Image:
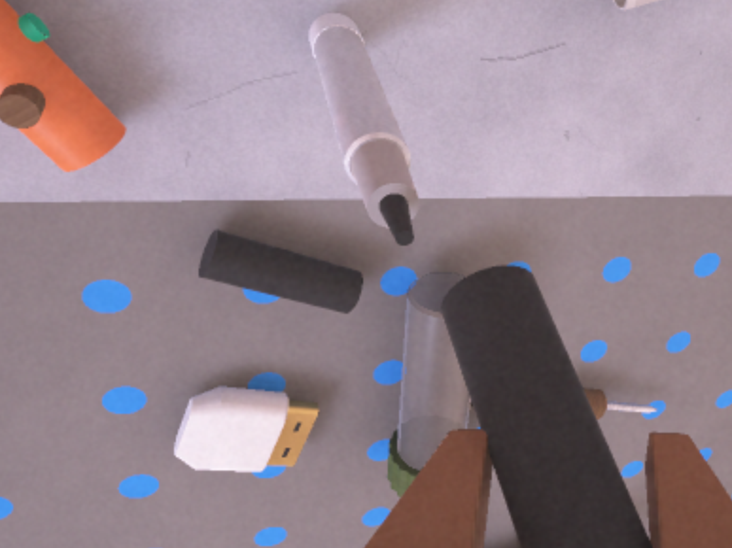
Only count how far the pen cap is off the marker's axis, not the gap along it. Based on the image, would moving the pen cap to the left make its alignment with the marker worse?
No
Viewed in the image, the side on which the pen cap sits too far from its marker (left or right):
Right
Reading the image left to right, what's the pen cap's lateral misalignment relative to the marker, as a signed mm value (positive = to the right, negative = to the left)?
+6.9 mm
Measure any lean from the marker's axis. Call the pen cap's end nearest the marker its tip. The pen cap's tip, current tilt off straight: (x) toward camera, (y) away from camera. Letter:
x
